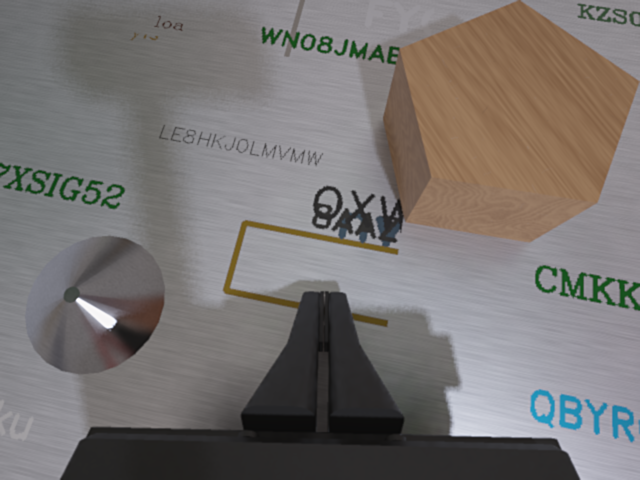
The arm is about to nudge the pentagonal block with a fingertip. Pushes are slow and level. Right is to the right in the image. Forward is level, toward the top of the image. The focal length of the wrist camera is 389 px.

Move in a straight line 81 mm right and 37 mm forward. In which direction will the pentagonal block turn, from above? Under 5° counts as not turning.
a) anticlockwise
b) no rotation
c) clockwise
a
